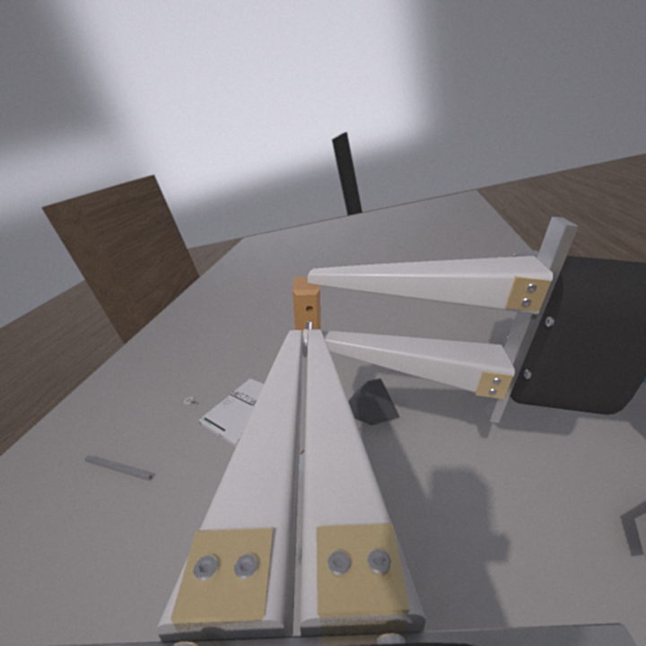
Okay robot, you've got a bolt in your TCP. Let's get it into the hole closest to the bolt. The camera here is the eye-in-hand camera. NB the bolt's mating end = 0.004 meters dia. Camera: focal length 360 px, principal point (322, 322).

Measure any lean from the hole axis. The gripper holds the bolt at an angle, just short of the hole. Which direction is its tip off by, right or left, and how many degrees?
Right, 3 degrees

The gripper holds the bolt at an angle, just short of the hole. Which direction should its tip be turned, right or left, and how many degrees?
Left, 3 degrees

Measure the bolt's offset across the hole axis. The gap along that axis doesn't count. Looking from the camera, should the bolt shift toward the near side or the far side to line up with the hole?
Near side

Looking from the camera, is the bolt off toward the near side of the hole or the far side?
Far side

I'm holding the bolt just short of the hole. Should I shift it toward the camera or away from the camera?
I should shift it toward the camera.
